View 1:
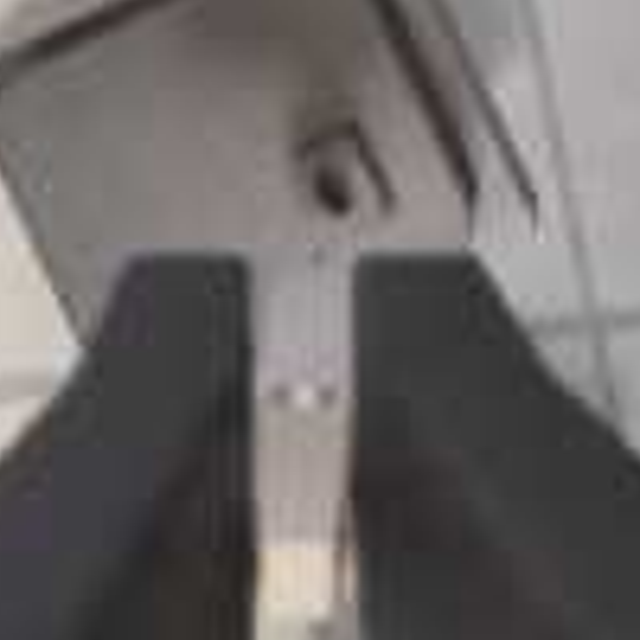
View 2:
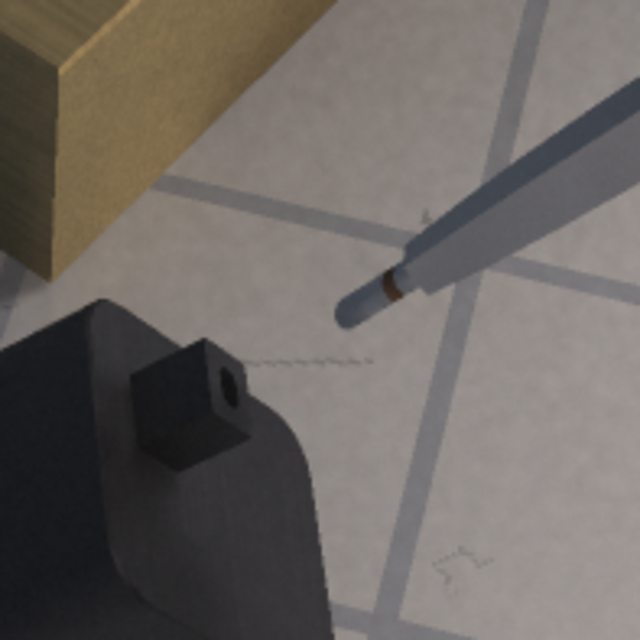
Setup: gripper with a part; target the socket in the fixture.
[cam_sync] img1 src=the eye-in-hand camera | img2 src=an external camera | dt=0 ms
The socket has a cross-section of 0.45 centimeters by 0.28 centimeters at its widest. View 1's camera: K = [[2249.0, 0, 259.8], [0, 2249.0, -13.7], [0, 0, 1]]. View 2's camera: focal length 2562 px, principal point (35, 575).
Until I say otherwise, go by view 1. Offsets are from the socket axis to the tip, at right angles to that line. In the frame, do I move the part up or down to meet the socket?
up
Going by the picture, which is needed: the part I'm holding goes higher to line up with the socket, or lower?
higher
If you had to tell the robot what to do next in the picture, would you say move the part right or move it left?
I'd say move it right.
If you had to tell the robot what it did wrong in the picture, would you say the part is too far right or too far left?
I'd say it's too far left.
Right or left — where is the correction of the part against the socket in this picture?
Right
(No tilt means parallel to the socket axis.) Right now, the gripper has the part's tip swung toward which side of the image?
Left
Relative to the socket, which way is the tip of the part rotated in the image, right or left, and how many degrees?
Left, 5 degrees
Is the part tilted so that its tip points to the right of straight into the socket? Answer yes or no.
no
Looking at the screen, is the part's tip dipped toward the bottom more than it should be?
No
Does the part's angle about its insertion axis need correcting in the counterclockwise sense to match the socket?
Yes.
